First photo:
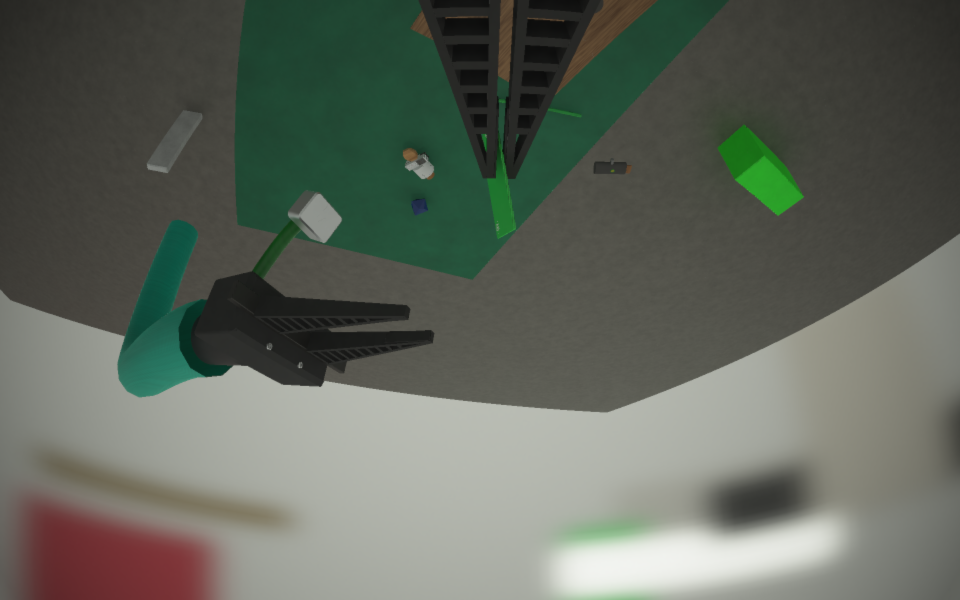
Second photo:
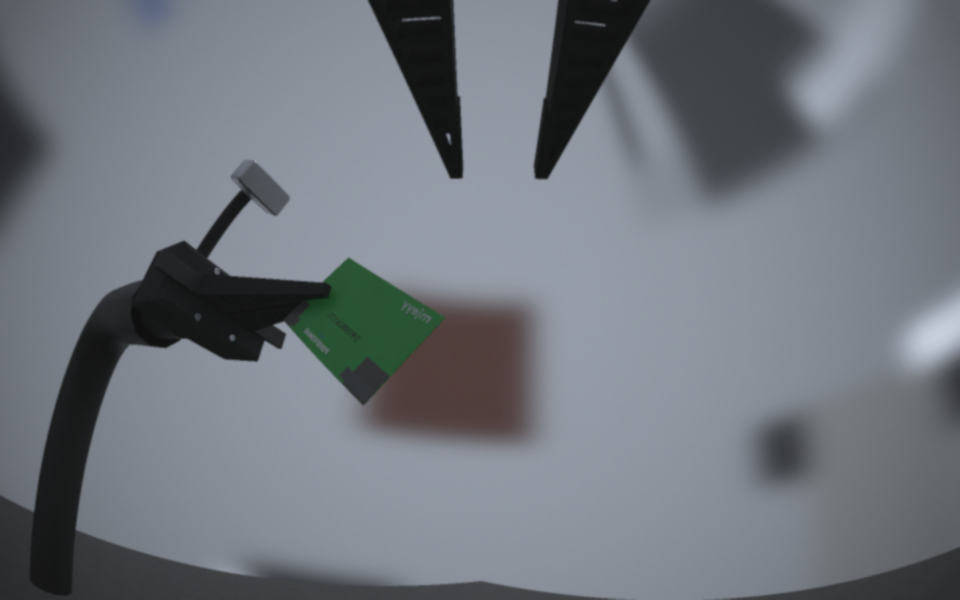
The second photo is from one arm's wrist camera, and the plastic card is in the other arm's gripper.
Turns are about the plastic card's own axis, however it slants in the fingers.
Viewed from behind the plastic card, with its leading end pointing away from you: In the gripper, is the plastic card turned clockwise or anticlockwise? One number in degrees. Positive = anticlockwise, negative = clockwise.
10
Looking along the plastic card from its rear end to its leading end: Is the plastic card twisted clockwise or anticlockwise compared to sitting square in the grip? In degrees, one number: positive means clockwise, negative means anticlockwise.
-10
